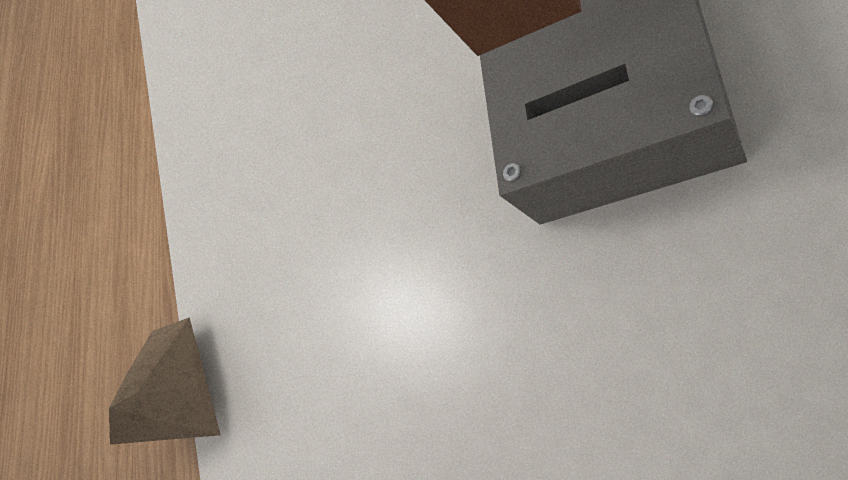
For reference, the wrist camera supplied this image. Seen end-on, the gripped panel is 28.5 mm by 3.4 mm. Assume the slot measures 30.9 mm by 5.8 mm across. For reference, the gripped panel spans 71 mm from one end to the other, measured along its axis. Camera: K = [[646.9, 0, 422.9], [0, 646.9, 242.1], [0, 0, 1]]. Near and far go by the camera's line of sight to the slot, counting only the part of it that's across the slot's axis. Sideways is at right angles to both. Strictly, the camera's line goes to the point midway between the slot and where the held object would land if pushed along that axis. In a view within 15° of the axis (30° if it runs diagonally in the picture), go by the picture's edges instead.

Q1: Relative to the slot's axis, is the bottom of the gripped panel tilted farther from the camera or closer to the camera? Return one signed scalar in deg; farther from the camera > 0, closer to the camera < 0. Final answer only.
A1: -3

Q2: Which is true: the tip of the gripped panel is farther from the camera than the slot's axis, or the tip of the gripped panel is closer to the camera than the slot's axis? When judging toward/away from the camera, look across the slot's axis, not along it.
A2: farther

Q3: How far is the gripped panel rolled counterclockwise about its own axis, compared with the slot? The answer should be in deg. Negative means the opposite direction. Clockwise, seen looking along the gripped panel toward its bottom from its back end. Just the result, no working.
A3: -3

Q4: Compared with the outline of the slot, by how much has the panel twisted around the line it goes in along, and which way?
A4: Clockwise, 3°.
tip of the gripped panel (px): [527, 29]
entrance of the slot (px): [574, 92]
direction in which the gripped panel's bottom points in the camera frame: [0.56, 0.30, 0.77]
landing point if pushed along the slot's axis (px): [573, 89]
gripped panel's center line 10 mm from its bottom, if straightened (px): [509, 7]
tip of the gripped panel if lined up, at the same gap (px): [527, 33]
